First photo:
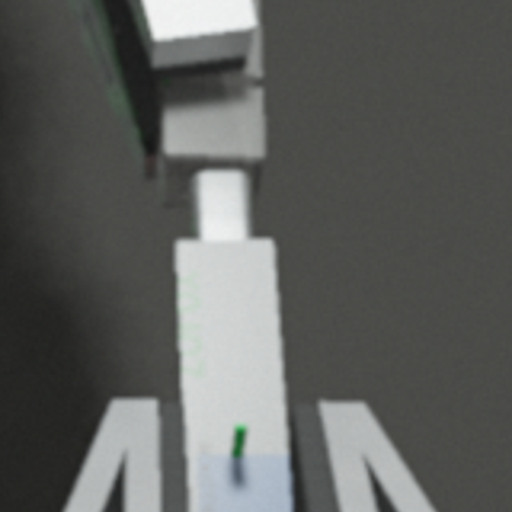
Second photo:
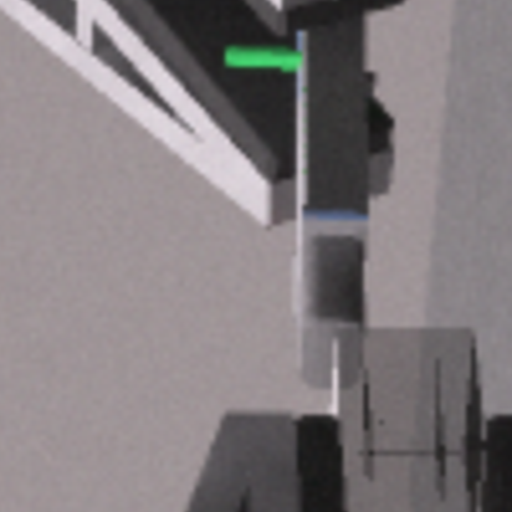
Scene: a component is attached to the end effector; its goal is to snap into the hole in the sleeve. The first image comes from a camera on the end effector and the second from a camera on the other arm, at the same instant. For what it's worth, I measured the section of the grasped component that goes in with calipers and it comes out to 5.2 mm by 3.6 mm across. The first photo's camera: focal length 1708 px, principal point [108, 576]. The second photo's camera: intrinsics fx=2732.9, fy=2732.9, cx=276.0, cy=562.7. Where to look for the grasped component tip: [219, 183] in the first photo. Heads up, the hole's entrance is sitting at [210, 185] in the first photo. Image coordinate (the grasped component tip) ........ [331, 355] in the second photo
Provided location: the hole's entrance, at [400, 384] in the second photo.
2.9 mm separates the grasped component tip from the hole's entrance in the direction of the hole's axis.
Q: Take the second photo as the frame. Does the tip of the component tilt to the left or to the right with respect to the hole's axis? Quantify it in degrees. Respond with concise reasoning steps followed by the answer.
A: Tip at [331, 355]
30 mm back along its center line: [330, 54]
If it were straight, that would be at [318, 42]
The difference has a component of 11.6 px to the right
At about 15.67 px/mm, that's 11.6 / 15.67 = 0.7 mm
Its back end leans asin(0.7 / 30) = 1° that way, so its tip points to the left
Final answer: 1 degree left

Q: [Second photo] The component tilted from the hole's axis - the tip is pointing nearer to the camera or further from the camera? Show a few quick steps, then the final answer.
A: Tip at [331, 355]
30 mm back along its center line: [330, 54]
If it were straight, that would be at [318, 42]
The difference has a component of 13.0 px further from the camera
At about 13.01 px/mm, that's 13.0 / 13.01 = 1.0 mm
Its back end leans asin(1.0 / 30) = 2° that way, so its tip points nearer to the camera
Final answer: Nearer

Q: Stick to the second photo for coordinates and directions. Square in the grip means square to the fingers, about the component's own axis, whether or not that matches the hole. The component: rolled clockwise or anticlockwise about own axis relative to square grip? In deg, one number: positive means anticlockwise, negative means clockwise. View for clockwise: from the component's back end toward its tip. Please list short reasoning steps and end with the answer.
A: Across its tip, its midline runs from [300, 353] to [363, 356]
Square in the fingers, that would run from [300, 353] to [363, 356]
So it's rolled about 0°
Final answer: 0
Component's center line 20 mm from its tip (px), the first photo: [229, 372]
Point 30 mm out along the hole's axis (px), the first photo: [215, 462]
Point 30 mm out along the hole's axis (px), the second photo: [377, 64]
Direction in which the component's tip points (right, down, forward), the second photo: [-0.01, 0.70, -0.72]
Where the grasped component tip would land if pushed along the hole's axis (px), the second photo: [333, 390]
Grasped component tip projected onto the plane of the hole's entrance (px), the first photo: [218, 158]

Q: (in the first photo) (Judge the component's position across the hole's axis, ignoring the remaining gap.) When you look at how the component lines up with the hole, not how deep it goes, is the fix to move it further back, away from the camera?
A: Yes

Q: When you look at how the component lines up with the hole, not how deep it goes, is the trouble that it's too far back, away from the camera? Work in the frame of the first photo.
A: No

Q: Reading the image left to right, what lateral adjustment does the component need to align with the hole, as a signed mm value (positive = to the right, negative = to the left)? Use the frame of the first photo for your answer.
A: -0.8 mm

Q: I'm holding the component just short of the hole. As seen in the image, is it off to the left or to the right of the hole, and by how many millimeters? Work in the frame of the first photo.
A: To the right, 0.8 mm
